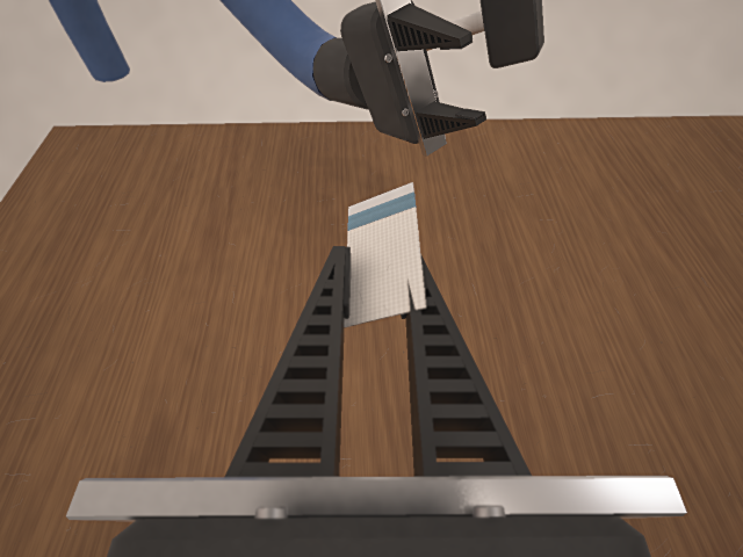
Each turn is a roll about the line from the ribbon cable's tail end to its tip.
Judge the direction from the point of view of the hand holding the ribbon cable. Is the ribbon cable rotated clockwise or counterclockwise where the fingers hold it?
Counterclockwise

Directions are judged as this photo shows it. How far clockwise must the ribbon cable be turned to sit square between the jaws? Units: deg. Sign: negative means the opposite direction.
28.1
